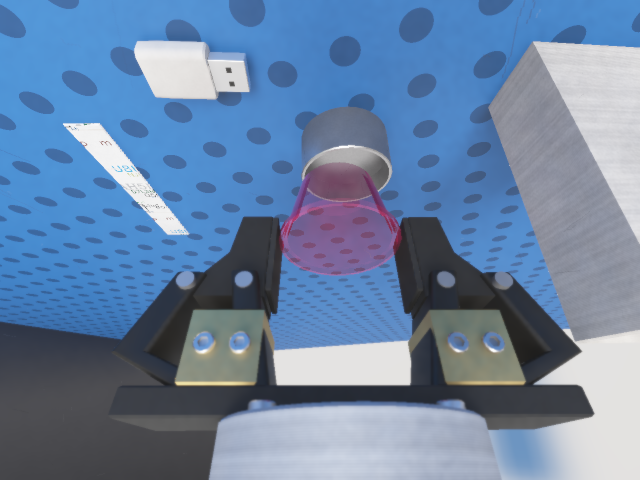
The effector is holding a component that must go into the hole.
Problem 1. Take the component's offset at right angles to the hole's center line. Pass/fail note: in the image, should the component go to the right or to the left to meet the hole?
To the right
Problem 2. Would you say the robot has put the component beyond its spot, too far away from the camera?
No
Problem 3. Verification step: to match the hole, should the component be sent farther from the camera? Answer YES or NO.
YES
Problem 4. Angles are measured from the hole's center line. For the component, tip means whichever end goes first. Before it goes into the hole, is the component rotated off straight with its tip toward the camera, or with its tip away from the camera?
It's rotated with its tip away from the camera.
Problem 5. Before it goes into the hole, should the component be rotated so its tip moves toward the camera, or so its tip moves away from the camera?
It should be rotated so its tip moves toward the camera.
